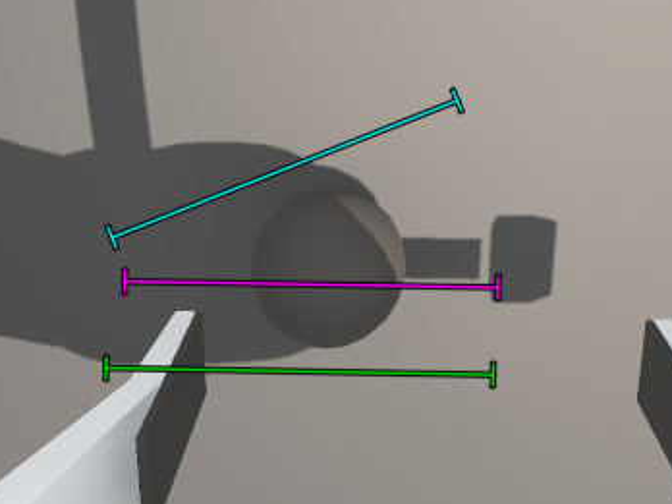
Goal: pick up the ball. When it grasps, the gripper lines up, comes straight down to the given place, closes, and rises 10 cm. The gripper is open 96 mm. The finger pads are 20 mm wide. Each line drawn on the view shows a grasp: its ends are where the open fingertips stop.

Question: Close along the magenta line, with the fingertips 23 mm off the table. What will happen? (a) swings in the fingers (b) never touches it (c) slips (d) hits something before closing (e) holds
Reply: e
